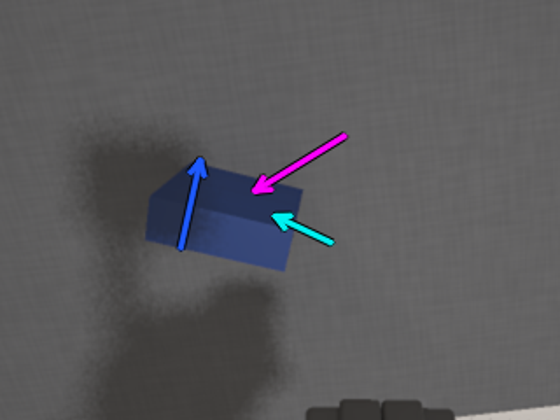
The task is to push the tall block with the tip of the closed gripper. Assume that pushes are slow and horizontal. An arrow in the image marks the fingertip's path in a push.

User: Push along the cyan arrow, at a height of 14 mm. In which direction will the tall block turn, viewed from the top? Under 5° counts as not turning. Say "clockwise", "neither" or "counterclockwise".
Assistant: neither
